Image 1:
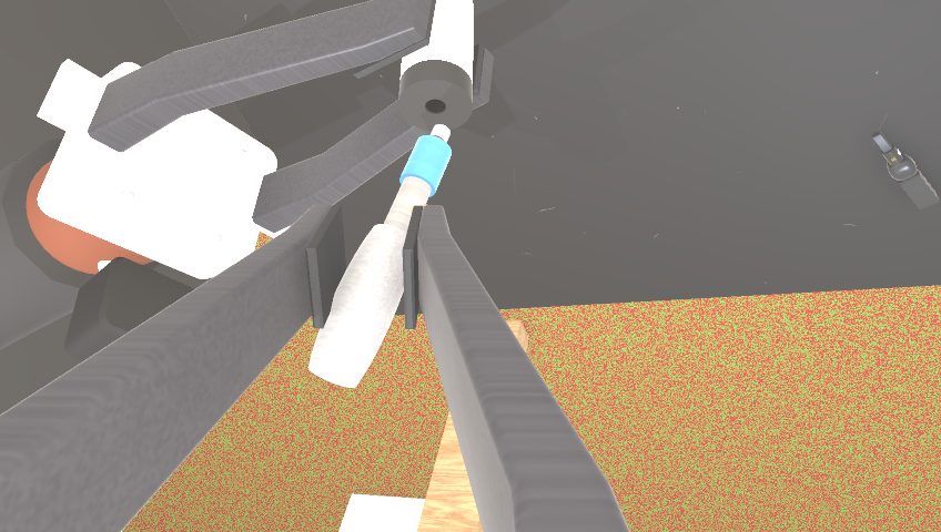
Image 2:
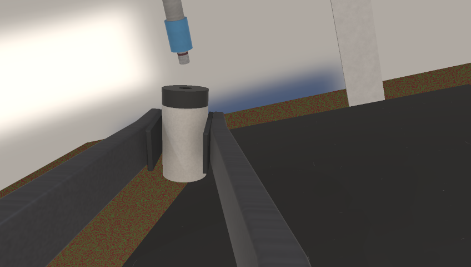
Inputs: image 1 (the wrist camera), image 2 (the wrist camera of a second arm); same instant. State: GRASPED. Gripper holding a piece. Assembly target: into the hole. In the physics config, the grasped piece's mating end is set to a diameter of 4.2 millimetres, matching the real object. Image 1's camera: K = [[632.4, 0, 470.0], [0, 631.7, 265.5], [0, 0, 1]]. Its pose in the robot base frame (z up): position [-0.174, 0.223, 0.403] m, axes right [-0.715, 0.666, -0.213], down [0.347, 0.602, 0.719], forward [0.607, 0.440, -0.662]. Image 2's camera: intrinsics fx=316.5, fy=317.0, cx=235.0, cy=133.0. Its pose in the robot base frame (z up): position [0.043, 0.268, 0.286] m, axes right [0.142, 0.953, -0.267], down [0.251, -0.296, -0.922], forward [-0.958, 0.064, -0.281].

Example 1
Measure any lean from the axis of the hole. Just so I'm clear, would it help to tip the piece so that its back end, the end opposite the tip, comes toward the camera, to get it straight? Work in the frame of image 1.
Yes
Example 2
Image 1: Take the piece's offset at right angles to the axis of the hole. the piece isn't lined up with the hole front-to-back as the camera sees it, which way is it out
forward, toward the camera
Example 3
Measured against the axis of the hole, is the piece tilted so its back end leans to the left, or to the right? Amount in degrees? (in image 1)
Left, 18 deg
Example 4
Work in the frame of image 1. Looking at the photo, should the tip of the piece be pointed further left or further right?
It should be pointed further left.
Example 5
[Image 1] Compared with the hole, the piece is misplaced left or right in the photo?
Right
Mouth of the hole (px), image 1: [435, 106]
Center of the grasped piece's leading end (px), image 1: [442, 129]
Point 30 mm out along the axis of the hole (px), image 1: [431, 207]
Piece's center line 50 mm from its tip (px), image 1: [360, 313]
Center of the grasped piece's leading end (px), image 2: [184, 62]
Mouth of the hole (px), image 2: [185, 88]
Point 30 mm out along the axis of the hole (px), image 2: [186, 7]
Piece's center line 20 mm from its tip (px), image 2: [173, 10]
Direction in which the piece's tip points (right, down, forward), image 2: [0.12, 0.85, 0.51]
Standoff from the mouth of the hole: 9.7 mm
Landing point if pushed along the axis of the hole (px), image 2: [184, 86]
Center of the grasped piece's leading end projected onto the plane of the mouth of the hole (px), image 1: [443, 99]
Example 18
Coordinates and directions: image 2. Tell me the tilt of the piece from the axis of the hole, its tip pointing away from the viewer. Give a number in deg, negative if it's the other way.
+14
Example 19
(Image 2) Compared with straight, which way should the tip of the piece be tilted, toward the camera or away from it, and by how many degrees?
Toward the camera, 14°
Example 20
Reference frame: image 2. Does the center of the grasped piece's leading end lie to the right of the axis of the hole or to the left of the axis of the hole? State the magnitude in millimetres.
Left, 0.4 mm
